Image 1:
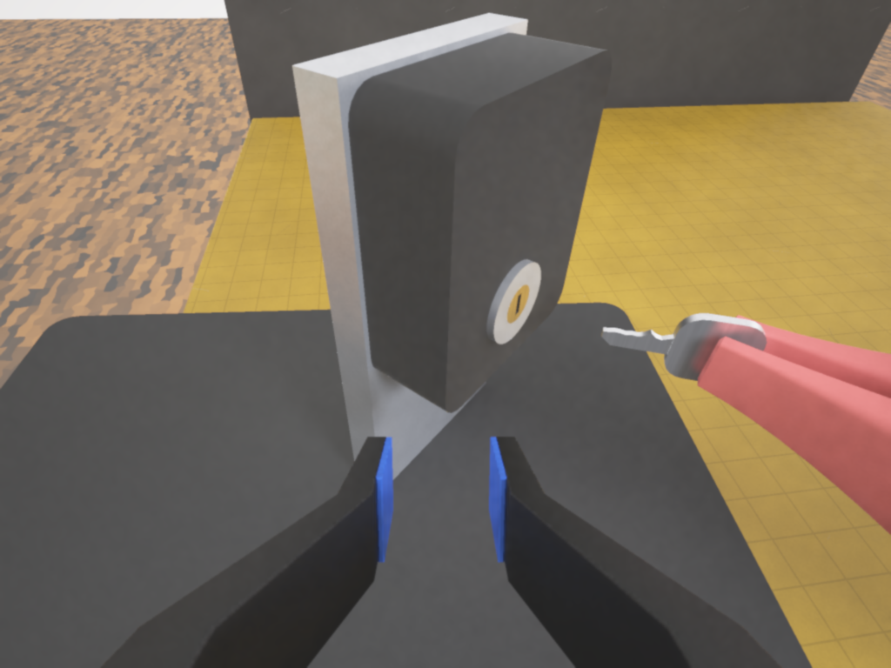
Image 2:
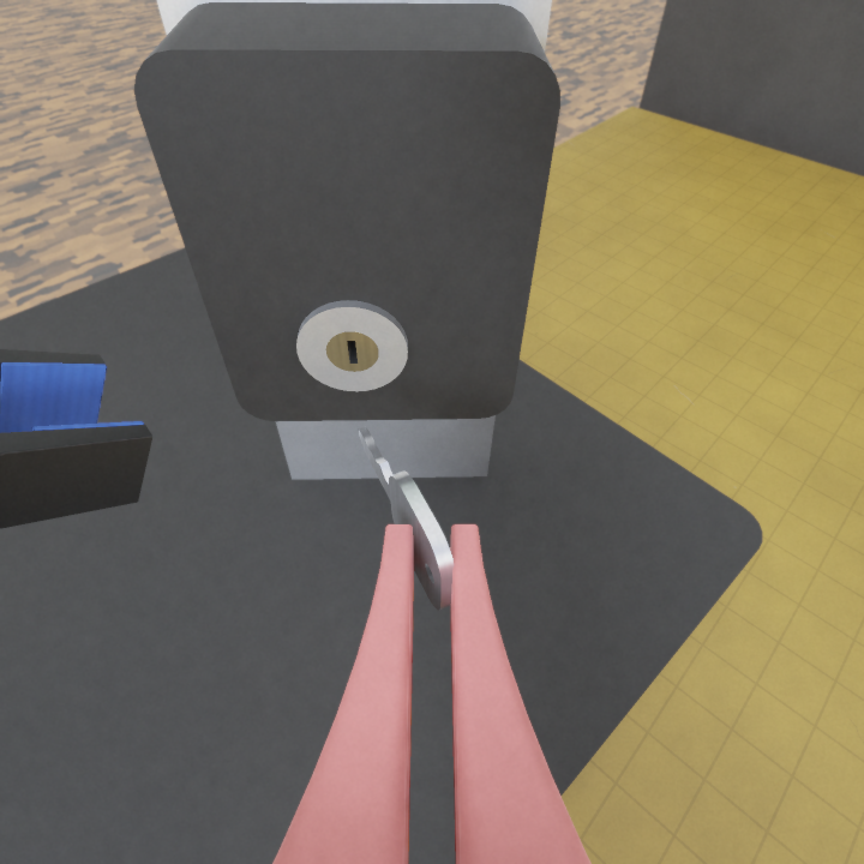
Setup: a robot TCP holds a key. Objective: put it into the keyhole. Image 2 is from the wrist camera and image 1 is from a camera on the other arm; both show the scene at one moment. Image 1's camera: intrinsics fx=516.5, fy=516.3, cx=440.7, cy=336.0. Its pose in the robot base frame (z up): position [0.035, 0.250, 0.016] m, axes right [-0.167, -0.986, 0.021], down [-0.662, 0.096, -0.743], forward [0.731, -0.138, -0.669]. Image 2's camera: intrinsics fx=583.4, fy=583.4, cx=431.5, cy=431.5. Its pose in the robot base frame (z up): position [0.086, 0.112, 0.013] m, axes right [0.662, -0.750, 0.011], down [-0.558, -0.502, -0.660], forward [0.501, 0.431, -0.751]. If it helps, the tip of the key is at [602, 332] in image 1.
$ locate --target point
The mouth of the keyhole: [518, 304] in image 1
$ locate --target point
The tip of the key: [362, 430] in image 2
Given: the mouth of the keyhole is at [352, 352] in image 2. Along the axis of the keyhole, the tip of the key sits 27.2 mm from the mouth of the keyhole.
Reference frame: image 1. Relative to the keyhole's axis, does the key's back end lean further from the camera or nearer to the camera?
Further
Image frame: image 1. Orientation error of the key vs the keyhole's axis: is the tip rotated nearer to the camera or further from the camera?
Nearer
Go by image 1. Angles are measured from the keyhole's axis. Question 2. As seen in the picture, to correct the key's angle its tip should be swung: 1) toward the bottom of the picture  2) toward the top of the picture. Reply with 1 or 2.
2
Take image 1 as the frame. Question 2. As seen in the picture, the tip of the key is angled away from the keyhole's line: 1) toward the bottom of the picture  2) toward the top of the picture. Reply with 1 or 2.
1
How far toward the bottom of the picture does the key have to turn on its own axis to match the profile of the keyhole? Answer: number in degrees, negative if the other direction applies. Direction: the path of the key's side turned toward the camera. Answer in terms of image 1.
-1
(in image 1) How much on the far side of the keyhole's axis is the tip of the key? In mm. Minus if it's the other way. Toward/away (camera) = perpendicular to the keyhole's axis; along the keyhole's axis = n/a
2.8
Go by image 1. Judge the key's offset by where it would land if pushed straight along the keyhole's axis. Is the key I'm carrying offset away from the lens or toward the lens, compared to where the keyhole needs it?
It's offset away from the lens.
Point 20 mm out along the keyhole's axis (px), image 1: [574, 329]
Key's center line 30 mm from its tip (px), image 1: [707, 349]
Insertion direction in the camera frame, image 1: [-0.79, -0.42, 0.44]
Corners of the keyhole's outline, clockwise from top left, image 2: [347, 340], [355, 340], [357, 363], [349, 363]
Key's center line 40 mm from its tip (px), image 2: [439, 576]
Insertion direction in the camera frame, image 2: [-0.03, -0.75, 0.66]
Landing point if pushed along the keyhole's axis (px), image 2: [367, 351]
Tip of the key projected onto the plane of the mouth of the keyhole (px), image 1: [524, 297]
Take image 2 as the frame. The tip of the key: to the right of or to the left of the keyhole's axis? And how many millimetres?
Right, 3.8 mm
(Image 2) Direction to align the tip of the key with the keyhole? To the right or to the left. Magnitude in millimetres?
Left, 3.8 mm
